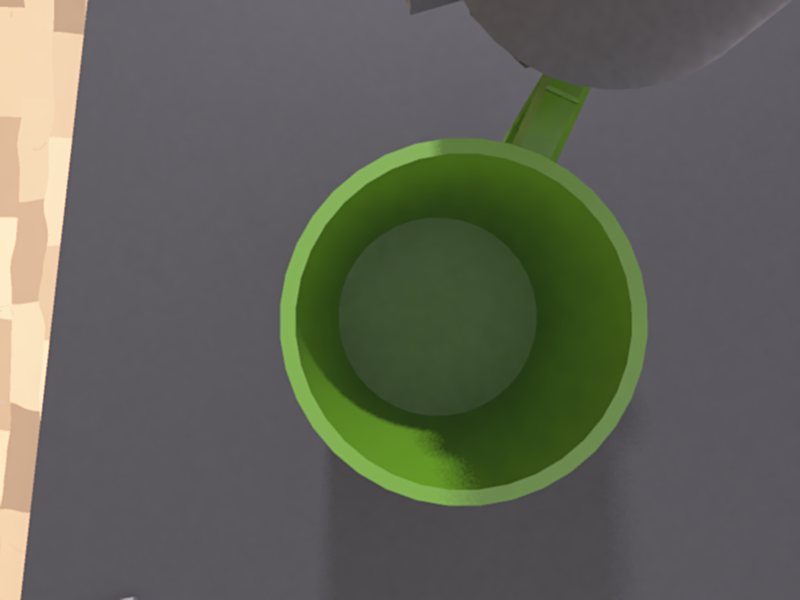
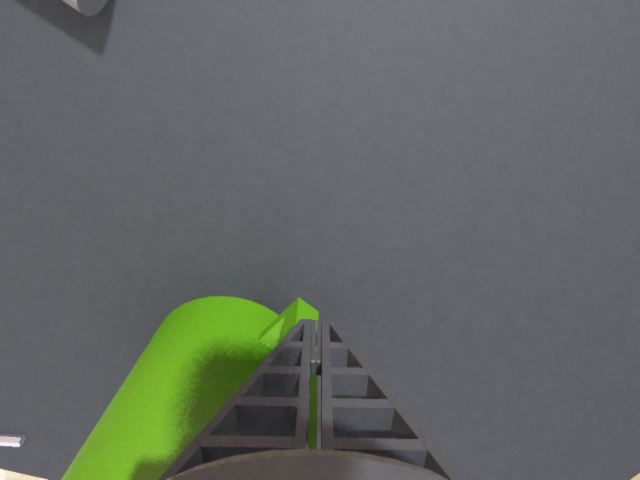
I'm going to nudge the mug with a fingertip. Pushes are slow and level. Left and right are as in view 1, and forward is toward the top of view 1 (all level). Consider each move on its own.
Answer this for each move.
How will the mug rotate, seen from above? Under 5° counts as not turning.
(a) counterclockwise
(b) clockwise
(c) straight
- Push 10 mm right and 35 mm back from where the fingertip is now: b
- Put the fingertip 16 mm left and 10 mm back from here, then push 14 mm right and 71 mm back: b
